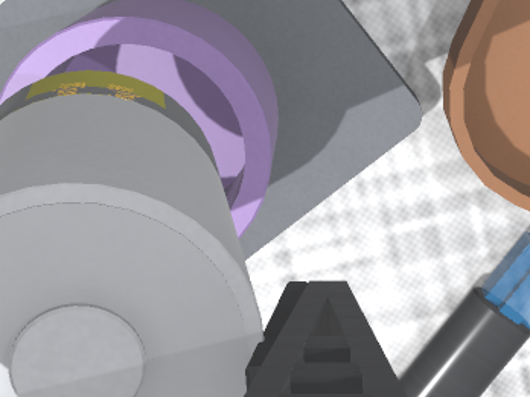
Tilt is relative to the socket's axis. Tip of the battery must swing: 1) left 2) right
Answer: 2

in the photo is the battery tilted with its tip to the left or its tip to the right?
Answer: left

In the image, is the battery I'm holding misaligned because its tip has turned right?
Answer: No

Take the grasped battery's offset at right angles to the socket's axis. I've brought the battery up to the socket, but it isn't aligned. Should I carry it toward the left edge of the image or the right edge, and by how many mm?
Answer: The right edge, 1.7 mm

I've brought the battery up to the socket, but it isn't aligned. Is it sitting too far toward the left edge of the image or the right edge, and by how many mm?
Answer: The left edge, 1.7 mm
